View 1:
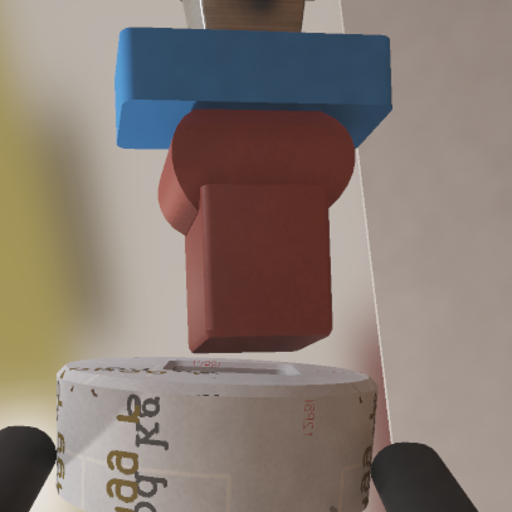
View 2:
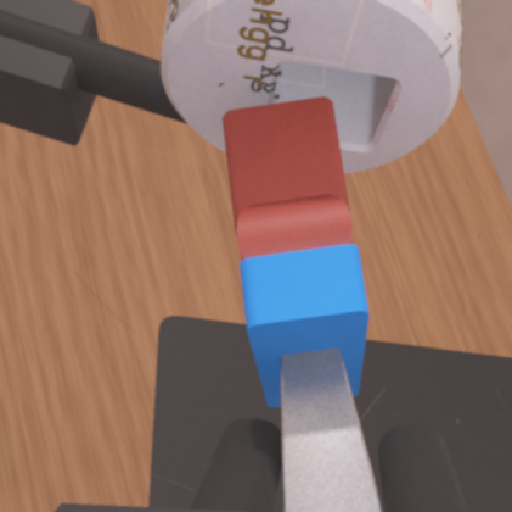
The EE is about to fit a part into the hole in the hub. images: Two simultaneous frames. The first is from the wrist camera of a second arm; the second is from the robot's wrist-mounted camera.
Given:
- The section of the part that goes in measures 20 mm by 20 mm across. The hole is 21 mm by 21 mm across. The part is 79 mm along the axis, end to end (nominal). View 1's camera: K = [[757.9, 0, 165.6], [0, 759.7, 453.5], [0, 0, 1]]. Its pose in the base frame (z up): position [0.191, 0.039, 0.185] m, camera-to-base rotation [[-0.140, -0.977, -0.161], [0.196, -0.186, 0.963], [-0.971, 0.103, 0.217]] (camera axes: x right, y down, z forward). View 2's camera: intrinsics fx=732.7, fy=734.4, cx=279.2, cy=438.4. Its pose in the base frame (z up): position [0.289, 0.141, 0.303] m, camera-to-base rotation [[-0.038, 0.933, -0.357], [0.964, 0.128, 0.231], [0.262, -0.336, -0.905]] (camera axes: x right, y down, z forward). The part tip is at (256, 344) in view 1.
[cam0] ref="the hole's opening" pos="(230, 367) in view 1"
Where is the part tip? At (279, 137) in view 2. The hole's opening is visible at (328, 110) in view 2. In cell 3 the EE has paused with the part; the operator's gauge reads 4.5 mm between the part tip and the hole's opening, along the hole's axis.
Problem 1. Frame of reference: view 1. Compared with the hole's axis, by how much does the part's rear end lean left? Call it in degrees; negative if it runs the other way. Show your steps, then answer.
Leading end at (256, 344)
50 mm back along its center line: (246, 41)
If it were straight, that would be at (274, 12)
The difference has a component of 27.1 px left
At about 6.35 px/mm, that's 27.1 / 6.35 = 4.3 mm
Its rear end leans asin(4.3 / 50) = 5° that way, so its leading end points right
Answer: +5
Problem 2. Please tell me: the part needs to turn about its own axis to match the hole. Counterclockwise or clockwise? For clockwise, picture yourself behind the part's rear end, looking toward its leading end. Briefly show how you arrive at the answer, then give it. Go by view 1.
Across its leading end, its midline runs from (199, 345) to (312, 343)
Matched to the hole, that would run from (198, 347) to (314, 342)
So it's rolled about 11° counterclockwise
Answer: clockwise
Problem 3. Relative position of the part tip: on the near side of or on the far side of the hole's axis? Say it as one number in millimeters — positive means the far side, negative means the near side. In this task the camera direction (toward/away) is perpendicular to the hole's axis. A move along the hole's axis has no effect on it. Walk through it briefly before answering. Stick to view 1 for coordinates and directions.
View 1: leading end at (256, 344), hole at (230, 367)
View 2: leading end at (279, 137), hole at (328, 110)
Let g be the gap along the axis, d the offset away from view 1's camera, and s the offset to the right in view 1
s ≈ 4.2 mm
In view 1 it looks 3.8 mm out along the axis: 1.0 g + 0.08 d = 3.8
In view 2 it looks -8.8 mm across the axis (right is positive): 0.98 d - 0.17 s = -8.8
Solving: g = 4.5 mm, d = -8.3 mm
Answer: -8.3
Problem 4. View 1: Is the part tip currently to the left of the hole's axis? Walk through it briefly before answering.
Leading end at (256, 344), hole at (230, 367)
Gap along the axis ≈ 4.5 mm
Pushed straight in, it lands at (255, 372)
Its miss has a component of 24.4 px right
Scale that way ≈ 5.85 px/mm
Offset = 24.4 / 5.85 = 4.2 mm
Answer: no
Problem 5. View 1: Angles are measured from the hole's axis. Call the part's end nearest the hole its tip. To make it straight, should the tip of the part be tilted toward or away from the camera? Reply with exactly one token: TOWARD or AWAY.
AWAY
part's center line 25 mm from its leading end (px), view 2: (295, 255)
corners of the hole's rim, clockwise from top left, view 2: (280, 63), (398, 82), (369, 150), (267, 135)
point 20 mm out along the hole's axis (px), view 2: (320, 208)
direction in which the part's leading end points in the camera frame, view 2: [-0.12, -0.96, 0.25]
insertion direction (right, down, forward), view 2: [0.08, -0.98, 0.19]
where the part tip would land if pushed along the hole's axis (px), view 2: (281, 116)
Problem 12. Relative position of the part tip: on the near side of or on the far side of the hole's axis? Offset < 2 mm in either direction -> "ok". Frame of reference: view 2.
far side
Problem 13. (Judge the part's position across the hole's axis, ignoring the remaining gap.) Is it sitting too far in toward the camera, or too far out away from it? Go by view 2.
Too far out away from it
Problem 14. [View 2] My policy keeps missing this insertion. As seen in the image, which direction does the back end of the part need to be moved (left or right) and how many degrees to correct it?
Left, 11 degrees
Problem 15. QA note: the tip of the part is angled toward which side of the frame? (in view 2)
Left
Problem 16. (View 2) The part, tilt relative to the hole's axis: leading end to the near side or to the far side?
far side
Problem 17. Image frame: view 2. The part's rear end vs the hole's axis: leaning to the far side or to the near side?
near side
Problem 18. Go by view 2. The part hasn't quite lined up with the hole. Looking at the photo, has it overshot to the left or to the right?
It has overshot to the left.
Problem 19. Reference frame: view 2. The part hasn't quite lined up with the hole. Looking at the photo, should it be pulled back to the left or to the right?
It should be pulled back to the right.
